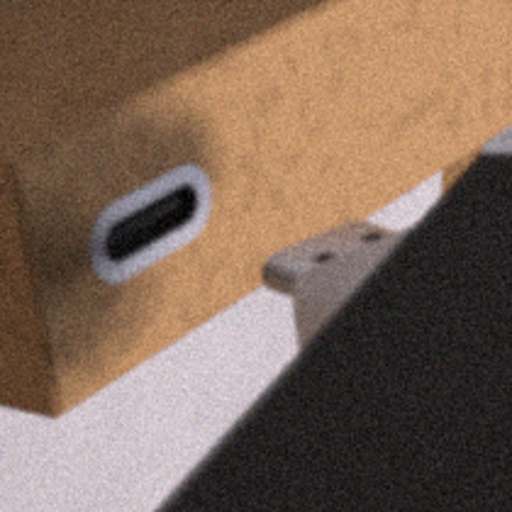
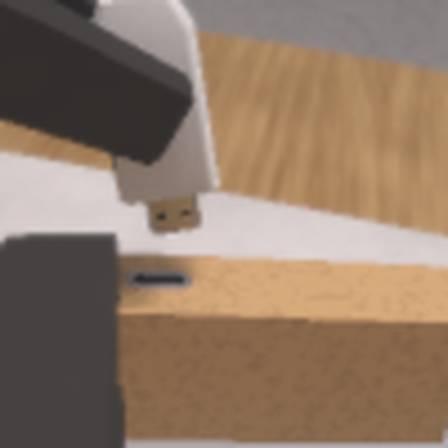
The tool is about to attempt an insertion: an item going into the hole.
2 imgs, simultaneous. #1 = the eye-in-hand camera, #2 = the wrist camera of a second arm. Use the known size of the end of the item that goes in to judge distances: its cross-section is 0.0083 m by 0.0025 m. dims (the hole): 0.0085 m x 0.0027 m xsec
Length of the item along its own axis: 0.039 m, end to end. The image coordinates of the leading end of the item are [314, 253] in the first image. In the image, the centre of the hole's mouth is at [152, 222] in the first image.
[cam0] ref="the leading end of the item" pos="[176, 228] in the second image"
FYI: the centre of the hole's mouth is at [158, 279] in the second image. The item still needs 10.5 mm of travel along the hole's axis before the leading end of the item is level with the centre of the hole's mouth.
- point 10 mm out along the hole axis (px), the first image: [286, 248]
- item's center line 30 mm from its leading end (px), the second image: [143, 50]
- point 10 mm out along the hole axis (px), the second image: [163, 227]
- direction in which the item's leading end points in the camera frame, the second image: [0.14, 0.81, 0.57]
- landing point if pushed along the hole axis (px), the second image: [170, 284]
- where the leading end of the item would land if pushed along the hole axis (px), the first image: [175, 226]
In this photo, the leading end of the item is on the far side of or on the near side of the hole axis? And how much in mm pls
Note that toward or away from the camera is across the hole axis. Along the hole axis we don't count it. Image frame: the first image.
far side, 2.2 mm
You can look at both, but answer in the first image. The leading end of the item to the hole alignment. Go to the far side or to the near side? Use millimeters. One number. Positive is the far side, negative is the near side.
-2.2
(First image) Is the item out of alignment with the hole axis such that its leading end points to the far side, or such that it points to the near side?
far side
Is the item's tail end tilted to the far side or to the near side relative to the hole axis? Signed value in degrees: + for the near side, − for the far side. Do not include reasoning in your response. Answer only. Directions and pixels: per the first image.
+13
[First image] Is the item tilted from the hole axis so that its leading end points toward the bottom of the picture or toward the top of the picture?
up
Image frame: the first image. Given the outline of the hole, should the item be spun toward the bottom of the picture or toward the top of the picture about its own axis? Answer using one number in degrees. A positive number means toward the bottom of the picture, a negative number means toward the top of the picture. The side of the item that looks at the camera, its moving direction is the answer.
+1
